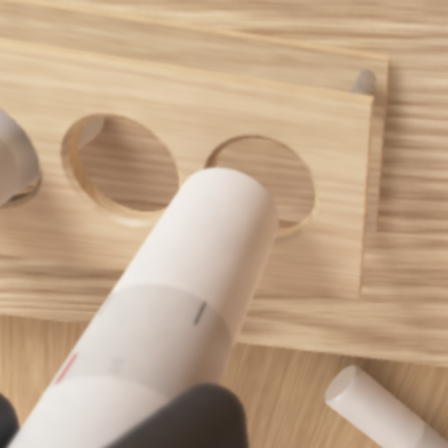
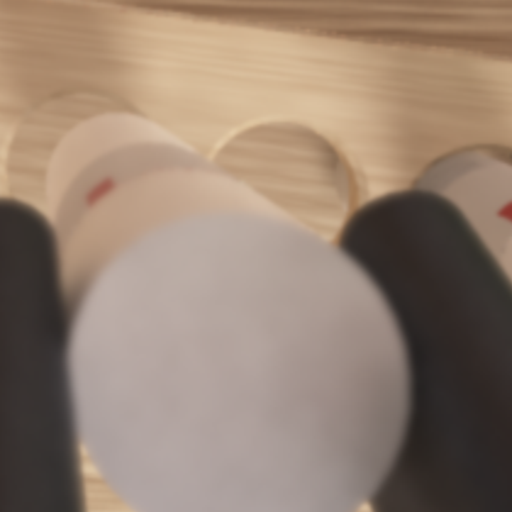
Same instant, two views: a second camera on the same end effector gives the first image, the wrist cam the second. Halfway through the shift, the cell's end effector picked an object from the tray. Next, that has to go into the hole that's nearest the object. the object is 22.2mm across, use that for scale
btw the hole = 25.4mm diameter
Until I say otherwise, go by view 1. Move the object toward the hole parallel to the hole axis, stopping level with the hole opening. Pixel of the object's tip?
(243, 192)
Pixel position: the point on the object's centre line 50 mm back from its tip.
(158, 353)
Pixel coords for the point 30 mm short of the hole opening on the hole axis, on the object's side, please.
(224, 250)
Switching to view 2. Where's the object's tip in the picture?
(118, 184)
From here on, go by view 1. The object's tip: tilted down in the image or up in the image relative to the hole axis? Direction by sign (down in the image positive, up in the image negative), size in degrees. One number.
-3.9
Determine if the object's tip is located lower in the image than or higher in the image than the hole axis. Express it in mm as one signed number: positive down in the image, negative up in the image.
0.1
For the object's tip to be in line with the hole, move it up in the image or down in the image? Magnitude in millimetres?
up, 0.1 mm
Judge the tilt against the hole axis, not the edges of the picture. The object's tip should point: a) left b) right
b
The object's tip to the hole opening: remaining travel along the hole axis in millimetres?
10.8 mm
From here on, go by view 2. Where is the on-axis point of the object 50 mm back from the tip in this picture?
(159, 252)
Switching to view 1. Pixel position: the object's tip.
(230, 211)
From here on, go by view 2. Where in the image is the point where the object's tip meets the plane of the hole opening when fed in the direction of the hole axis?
(110, 170)
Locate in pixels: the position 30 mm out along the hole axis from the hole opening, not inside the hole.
(101, 215)
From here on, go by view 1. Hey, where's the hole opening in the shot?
(261, 192)
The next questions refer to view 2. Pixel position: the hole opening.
(82, 171)
